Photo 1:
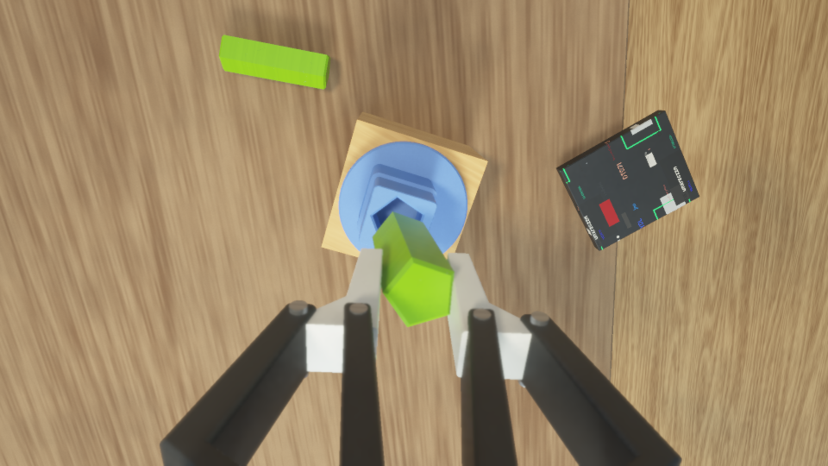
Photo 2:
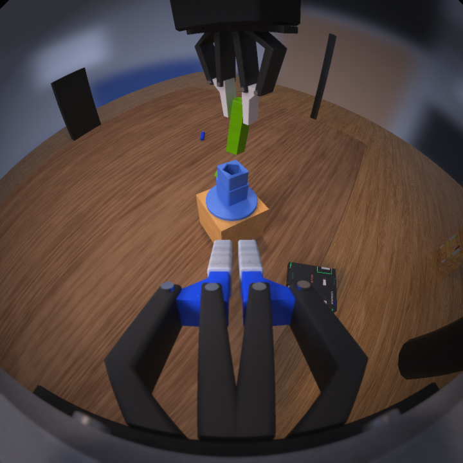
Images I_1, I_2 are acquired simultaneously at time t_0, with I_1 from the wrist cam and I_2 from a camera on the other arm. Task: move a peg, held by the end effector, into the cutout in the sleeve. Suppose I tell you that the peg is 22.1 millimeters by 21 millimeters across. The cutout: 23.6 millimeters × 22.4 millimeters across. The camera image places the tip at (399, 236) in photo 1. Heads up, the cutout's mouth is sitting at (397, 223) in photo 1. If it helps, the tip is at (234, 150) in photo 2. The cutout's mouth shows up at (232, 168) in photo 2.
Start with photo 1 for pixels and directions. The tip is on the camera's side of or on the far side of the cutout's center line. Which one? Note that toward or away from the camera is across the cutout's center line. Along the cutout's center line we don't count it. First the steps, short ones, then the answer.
Photo 1: tip at (399, 236), cutout at (397, 223)
Photo 2: tip at (234, 150), cutout at (232, 168)
Let g be the gap along the axis, d the offset away from photo 1's camera, and s the offset to the right in photo 1
s ≈ 0.3 mm
In photo 1 it looks 5.7 mm out along the axis: 0.28 g + 0.96 d = 5.7
In photo 2 it looks 21.9 mm out along the axis: 0.8 g - 0.49 d - 0.35 s = 21.9
Solving: g = 26.4 mm, d = -1.8 mm
So: Camera's side
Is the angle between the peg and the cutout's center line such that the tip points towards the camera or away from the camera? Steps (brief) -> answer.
Tip at (399, 236)
50 mm back along its center line: (415, 277)
If it were straight, that would be at (403, 284)
The difference has a component of 5.8 px towards the camera
At about 2.86 px/mm, that's 5.8 / 2.86 = 2.0 mm
Its back end leans asin(2.0 / 50) = 2° that way, so its tip points away from the camera
So: Away
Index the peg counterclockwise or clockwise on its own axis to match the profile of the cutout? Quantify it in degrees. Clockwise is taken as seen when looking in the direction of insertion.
Clockwise, 14°
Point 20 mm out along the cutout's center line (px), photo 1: (398, 236)
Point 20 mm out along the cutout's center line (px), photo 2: (233, 155)
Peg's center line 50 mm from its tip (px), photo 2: (240, 112)
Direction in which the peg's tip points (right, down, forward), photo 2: [-0.12, 0.54, 0.83]
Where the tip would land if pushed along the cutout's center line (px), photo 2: (233, 167)
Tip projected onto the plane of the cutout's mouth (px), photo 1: (398, 219)
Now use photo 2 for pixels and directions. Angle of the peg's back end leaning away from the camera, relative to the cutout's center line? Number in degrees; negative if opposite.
-1
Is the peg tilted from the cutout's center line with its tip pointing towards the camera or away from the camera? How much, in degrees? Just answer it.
Away, 1°
